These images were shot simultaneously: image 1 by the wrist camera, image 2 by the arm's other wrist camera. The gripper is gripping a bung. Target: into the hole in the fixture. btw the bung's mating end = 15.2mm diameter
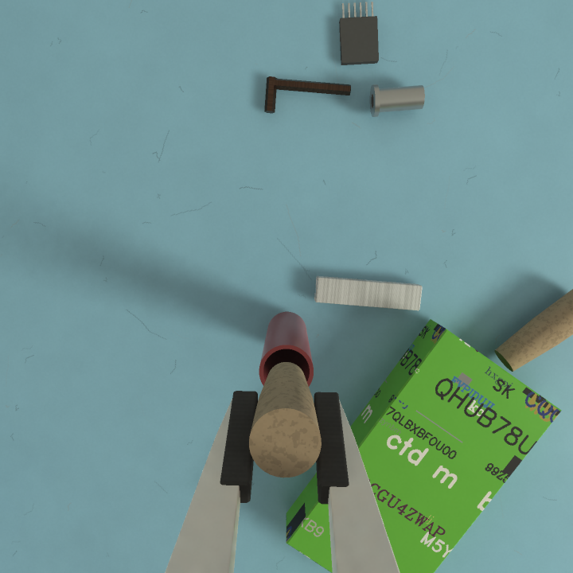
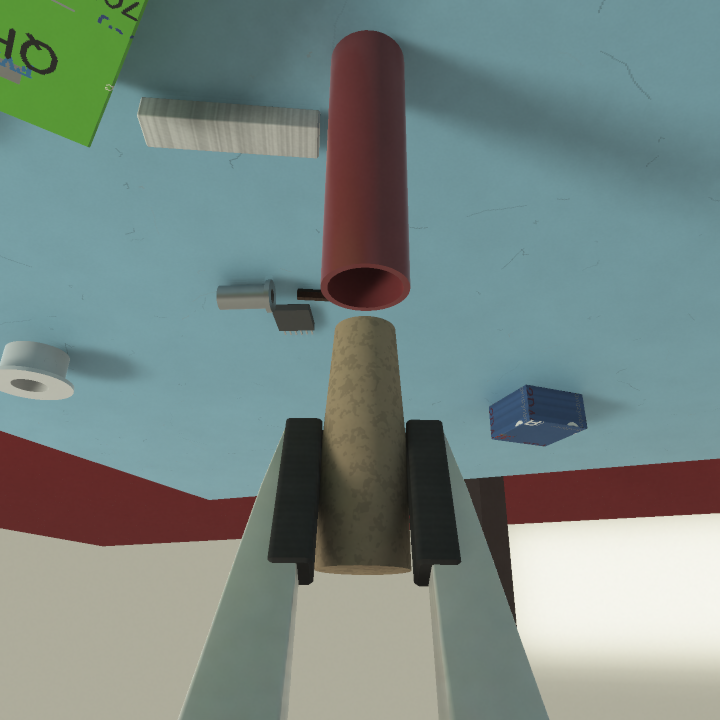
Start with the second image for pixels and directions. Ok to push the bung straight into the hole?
Yes. It's lined up and straight, so slide it straight in.
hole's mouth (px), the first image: x=286, y=371
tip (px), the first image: x=286, y=380
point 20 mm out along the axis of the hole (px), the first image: x=286, y=391
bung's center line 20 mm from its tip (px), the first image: x=285, y=403
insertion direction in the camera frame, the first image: [0.00, -0.11, 0.99]
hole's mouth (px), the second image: x=365, y=288
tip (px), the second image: x=365, y=330
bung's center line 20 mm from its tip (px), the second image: x=364, y=427
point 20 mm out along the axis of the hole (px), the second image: x=364, y=379
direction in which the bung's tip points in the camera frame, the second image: [0.01, -0.90, 0.43]
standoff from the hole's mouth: 10 mm
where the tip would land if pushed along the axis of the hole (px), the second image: x=365, y=288
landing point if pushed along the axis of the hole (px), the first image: x=286, y=371
